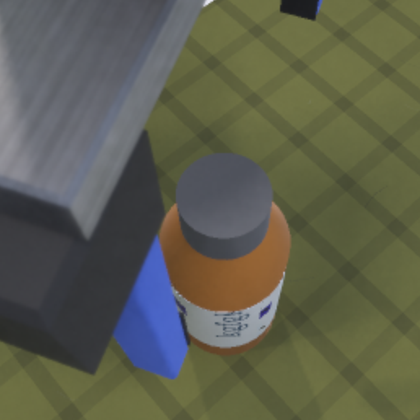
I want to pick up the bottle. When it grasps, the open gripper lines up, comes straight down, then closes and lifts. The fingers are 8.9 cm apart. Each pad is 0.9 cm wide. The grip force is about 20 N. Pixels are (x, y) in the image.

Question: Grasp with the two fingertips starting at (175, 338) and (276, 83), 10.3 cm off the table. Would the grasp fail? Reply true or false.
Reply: false
